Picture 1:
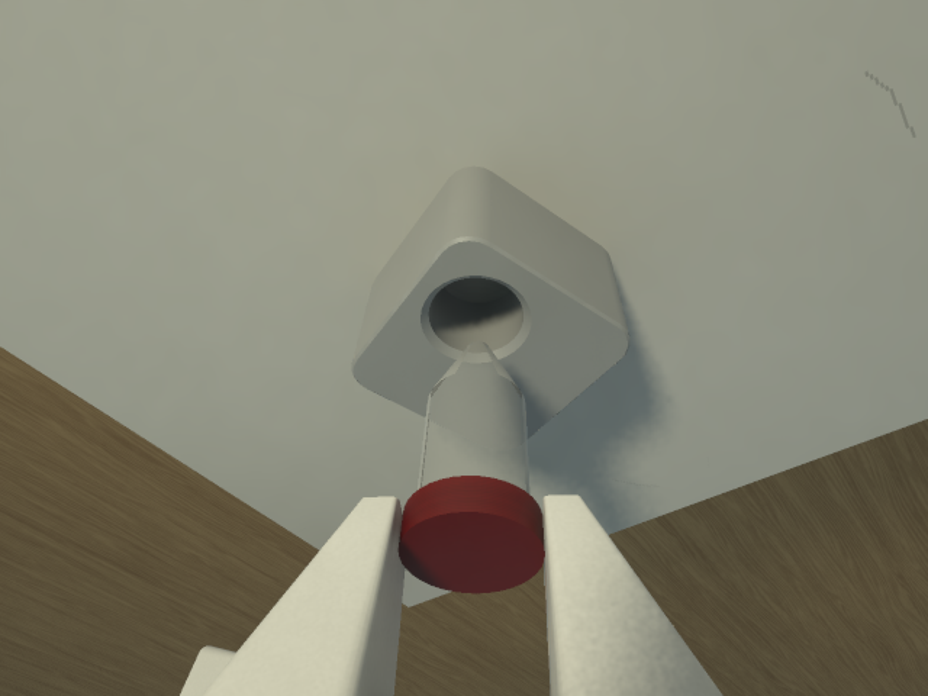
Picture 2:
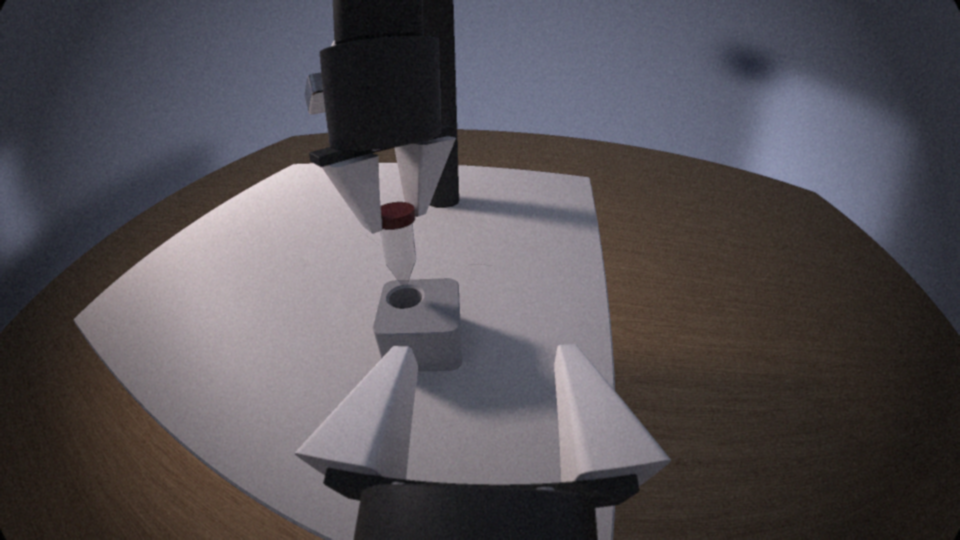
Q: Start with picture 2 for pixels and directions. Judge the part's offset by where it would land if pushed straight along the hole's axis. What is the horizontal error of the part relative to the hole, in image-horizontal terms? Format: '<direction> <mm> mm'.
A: right 0.9 mm
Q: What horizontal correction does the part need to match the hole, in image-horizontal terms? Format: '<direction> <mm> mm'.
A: left 0.9 mm
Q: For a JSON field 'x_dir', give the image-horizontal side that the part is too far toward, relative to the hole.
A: right
